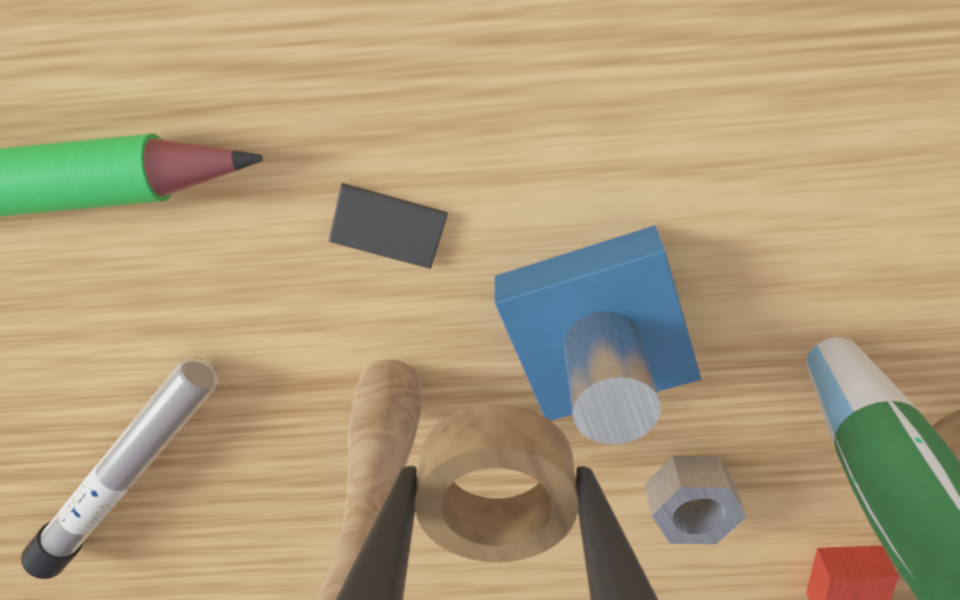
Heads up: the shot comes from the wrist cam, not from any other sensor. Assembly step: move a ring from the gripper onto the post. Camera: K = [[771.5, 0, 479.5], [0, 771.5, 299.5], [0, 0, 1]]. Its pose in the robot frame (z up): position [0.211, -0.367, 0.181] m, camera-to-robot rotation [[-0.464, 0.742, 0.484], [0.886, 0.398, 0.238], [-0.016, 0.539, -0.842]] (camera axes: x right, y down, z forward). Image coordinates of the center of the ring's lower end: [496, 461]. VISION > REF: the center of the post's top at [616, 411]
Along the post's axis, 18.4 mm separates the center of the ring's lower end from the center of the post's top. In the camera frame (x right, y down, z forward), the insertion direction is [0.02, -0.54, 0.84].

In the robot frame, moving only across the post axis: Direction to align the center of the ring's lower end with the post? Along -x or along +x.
-x
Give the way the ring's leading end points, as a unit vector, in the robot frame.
[0.00, 0.00, -1.00]
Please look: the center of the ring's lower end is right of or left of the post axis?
left
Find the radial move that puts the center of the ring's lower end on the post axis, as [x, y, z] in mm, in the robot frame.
[-11.7, 25.9, 0.0]
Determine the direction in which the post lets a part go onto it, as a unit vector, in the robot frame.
[0.00, 0.00, -1.00]
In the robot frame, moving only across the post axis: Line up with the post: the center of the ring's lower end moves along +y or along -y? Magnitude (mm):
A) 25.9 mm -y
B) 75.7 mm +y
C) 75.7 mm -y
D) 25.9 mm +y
D
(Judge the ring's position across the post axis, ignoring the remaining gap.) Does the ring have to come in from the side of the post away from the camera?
No
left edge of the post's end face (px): [573, 415]
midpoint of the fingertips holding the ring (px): [496, 479]
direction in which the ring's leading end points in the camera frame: [0.02, -0.54, 0.84]
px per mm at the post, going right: 4.3
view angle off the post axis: 42 degrees
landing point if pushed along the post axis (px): [496, 405]
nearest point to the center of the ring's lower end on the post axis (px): [628, 468]
